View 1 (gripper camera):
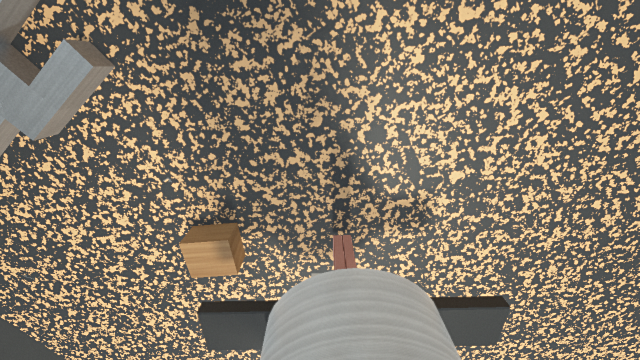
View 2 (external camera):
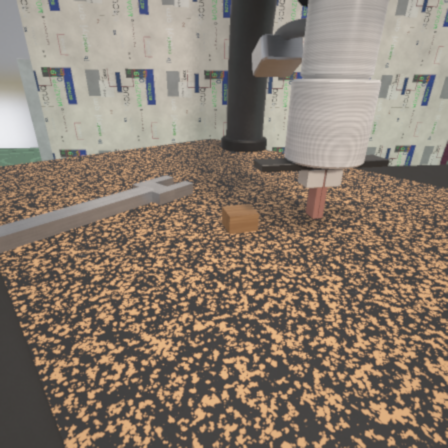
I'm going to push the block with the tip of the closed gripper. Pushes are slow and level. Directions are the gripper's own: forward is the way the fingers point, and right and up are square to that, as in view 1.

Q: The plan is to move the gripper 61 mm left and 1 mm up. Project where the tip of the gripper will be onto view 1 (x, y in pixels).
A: (233, 246)

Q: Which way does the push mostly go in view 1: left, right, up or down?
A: left

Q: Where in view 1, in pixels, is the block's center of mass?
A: (214, 249)

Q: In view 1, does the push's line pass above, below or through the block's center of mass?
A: Through it

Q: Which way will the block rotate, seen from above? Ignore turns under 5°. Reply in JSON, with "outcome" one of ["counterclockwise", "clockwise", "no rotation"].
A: {"outcome": "no rotation"}
